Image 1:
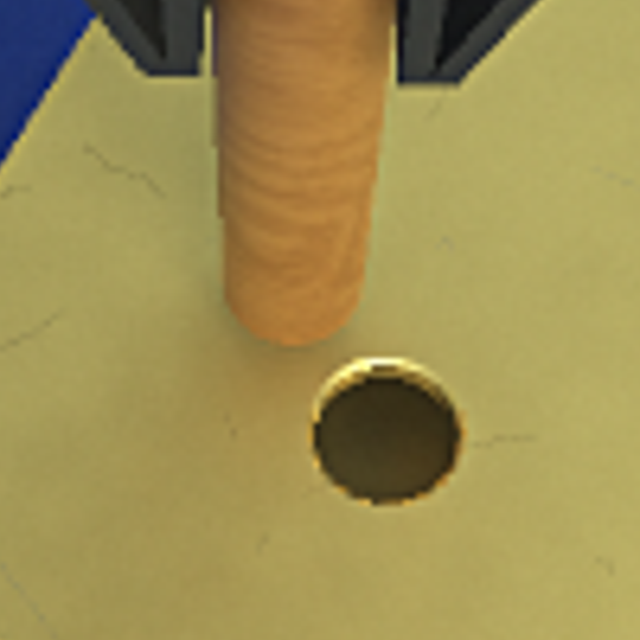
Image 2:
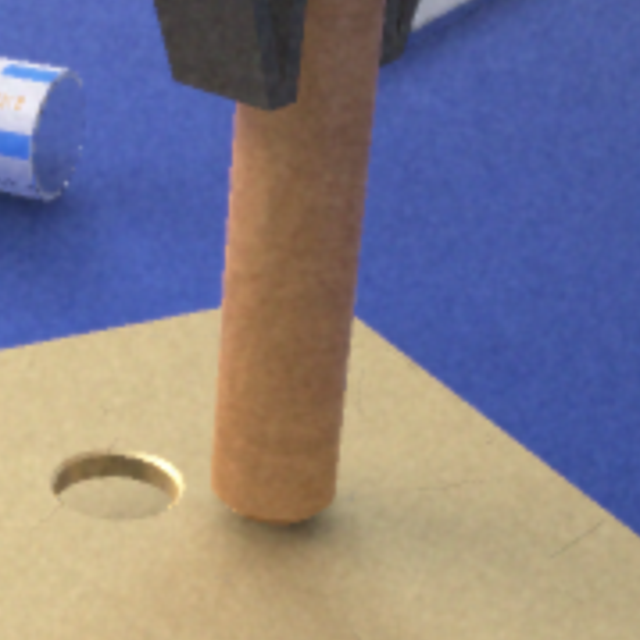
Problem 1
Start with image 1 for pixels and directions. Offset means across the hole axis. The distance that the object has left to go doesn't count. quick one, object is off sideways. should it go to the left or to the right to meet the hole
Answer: to the right
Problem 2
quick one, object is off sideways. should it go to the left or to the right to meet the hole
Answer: to the right
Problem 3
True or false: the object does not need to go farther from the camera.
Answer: True
